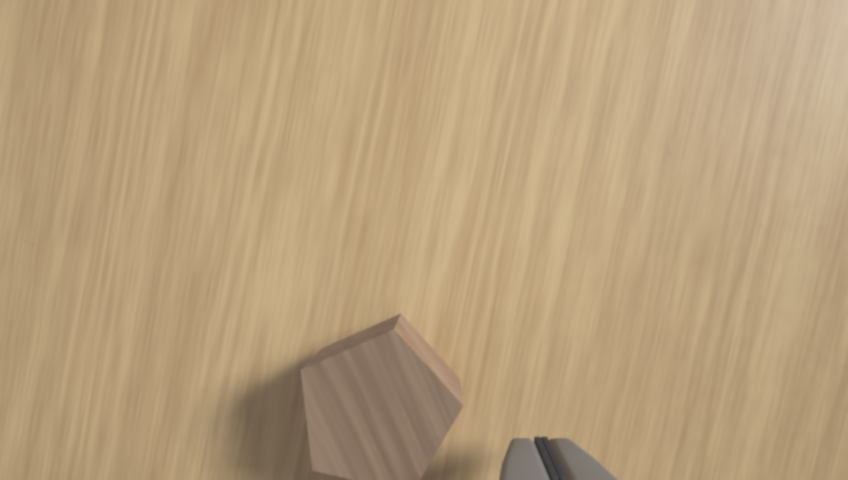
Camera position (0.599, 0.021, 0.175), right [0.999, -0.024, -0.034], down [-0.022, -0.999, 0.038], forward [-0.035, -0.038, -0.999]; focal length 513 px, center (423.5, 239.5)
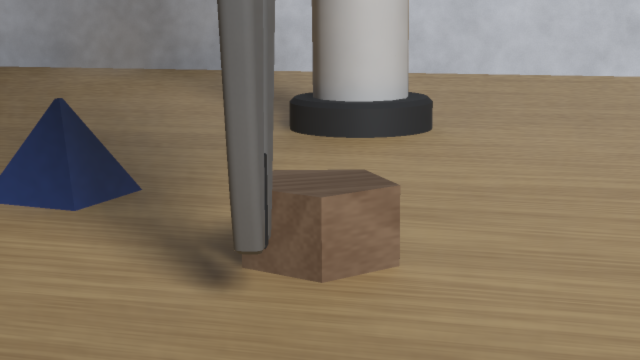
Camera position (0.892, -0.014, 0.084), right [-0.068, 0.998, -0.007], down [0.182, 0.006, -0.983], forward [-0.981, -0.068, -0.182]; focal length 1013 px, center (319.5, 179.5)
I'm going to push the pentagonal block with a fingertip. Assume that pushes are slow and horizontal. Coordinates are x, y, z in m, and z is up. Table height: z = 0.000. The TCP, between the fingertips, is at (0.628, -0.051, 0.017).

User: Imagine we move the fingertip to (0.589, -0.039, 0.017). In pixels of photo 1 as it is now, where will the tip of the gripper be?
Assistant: (414, 413)

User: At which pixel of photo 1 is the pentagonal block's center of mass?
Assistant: (381, 398)

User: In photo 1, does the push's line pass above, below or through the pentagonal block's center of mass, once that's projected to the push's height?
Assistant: Through it

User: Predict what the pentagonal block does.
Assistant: It slides along with almost no turn.

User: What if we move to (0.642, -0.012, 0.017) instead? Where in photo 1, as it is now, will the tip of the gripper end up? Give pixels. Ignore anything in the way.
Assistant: (582, 324)
